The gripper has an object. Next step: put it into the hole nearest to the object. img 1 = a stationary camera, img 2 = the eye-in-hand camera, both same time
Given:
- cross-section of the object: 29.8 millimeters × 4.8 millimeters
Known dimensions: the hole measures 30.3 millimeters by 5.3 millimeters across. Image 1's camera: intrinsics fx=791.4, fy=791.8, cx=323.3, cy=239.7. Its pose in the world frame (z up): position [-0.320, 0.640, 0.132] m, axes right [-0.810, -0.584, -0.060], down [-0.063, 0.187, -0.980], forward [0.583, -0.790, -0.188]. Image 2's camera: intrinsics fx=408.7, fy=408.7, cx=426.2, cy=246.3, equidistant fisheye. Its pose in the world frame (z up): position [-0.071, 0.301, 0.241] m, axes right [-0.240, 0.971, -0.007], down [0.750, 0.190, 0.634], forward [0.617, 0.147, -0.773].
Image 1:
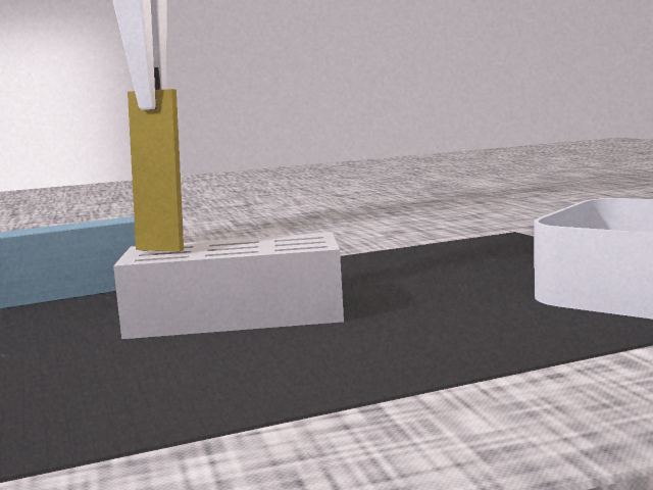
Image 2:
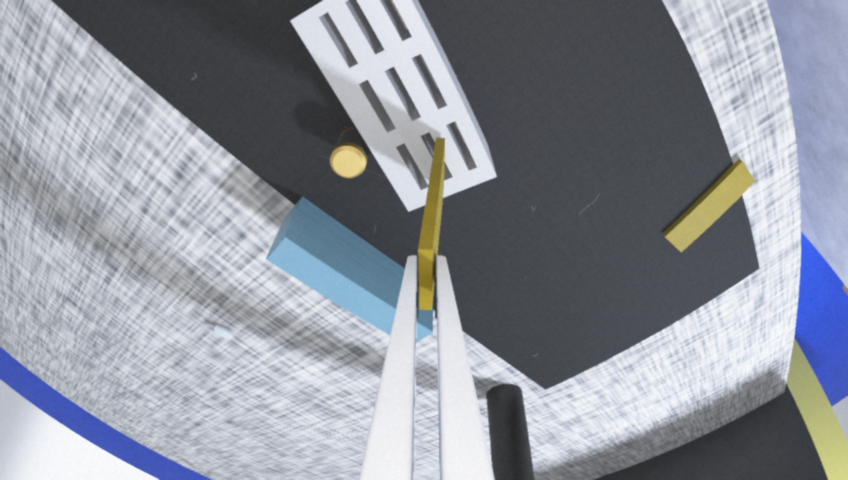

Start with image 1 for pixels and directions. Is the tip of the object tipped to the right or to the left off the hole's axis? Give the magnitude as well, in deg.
left, 3°

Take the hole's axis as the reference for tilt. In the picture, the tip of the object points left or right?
left

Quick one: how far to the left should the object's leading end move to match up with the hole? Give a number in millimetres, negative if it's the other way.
-3

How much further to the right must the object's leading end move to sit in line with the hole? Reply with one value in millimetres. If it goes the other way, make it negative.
3

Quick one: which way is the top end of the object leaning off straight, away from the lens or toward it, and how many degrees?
Away from the lens, 3°

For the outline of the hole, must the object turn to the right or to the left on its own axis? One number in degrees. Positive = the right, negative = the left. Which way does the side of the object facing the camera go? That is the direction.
26

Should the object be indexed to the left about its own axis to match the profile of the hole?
no
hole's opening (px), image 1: (165,253)
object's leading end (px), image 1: (159,250)
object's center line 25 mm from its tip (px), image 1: (157,207)
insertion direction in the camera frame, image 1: [0.06, 0.98, 0.19]
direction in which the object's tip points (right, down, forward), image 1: [0.02, 0.99, 0.12]
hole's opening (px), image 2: (437,157)
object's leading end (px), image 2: (440,162)
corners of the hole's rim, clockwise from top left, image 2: (420,136), (429,132), (453,177), (444,180)
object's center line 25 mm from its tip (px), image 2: (437,186)
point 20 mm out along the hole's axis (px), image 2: (437,175)
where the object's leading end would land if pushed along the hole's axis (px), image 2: (440,160)
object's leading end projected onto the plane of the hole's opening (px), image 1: (160,254)

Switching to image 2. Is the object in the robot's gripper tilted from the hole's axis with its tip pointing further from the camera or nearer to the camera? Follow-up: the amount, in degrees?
further, 1°
